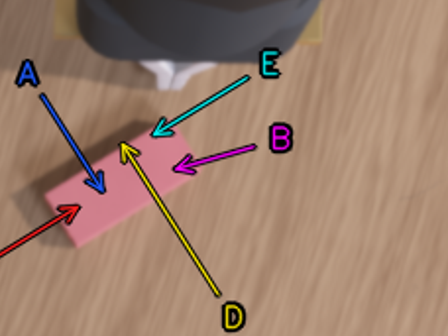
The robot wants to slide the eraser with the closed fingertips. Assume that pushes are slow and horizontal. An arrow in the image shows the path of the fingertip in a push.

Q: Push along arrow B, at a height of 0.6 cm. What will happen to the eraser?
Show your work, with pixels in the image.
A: The push goes from [253, 146] to [176, 168].
In the image, it goes mostly left.
The center of mass is at [123, 183].
The push's line passes through the center of mass.
Pushing left, through the center of mass, slides it with almost no turn.
Answer: It slides along with almost no turn.
